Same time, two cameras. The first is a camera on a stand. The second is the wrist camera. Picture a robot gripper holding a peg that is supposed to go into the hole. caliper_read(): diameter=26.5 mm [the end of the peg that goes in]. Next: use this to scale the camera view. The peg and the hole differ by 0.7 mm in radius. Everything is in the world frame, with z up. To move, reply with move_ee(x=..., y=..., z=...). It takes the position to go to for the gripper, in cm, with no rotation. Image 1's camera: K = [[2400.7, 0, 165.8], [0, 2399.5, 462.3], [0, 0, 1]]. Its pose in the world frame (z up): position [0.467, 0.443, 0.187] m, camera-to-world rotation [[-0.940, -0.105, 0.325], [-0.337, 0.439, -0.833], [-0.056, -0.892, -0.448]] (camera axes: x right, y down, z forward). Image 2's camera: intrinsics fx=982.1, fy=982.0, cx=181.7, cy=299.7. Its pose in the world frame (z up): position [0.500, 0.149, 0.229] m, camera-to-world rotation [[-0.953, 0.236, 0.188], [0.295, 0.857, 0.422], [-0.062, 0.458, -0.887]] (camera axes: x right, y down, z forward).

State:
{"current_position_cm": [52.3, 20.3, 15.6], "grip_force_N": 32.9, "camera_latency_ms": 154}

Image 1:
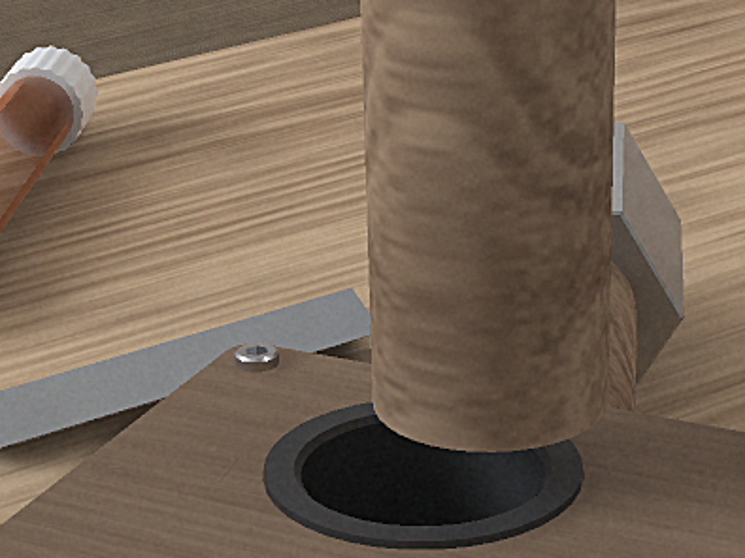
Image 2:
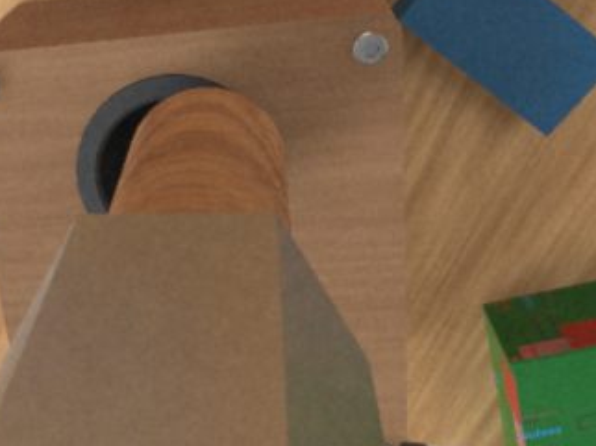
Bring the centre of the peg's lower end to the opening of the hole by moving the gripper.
move_ee(x=53.0, y=20.6, z=14.8)
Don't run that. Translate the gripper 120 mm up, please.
move_ee(x=52.3, y=20.3, z=27.6)
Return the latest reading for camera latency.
154 ms
